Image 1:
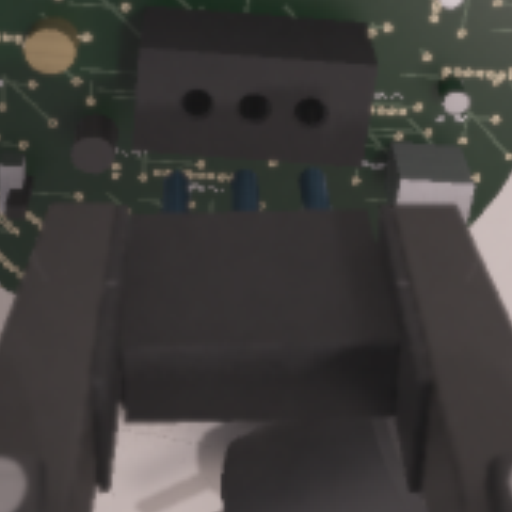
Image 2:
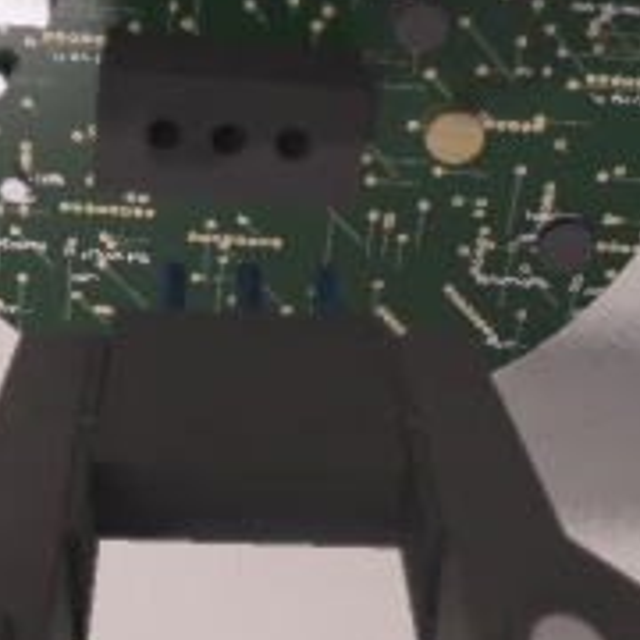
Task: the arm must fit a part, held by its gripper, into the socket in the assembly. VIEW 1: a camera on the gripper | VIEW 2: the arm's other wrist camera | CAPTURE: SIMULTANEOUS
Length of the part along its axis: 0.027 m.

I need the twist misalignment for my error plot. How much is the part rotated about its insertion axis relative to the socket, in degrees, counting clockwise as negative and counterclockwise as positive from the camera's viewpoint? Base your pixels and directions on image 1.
5°
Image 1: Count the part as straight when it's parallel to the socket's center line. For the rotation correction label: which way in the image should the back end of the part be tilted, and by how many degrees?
Left, 2°
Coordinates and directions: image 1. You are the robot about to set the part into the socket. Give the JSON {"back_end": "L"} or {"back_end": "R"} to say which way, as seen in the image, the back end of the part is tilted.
{"back_end": "R"}
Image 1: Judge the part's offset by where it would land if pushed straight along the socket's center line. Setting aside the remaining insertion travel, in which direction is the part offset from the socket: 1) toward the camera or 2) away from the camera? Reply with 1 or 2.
1
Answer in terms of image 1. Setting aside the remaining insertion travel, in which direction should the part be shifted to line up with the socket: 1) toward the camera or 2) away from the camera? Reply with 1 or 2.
2
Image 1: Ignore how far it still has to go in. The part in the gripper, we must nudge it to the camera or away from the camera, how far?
Away from the camera, 4 mm.
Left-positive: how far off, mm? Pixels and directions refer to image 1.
2 mm
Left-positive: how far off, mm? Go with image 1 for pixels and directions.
2 mm
